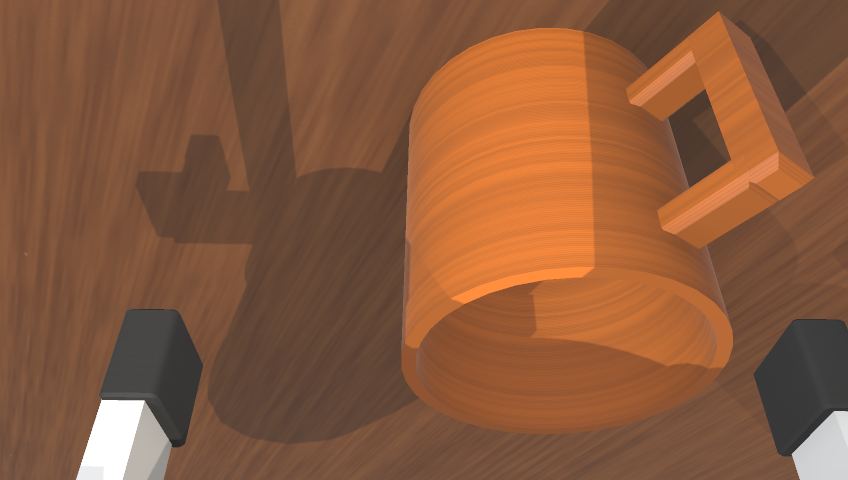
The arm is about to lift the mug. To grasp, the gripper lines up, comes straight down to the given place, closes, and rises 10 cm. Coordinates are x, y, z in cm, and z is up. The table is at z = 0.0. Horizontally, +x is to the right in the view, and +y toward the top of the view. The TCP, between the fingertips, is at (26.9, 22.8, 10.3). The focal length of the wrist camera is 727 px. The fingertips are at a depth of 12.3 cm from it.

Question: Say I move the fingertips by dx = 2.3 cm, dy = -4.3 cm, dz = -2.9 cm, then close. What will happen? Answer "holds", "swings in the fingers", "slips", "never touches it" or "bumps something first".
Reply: holds

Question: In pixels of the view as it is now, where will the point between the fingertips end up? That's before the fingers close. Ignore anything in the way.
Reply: (561, 335)

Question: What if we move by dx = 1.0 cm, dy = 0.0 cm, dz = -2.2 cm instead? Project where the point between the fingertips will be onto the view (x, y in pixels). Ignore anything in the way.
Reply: (530, 241)

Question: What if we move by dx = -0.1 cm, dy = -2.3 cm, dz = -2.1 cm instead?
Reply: (466, 312)

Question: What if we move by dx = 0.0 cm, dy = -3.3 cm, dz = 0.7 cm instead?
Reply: (472, 460)
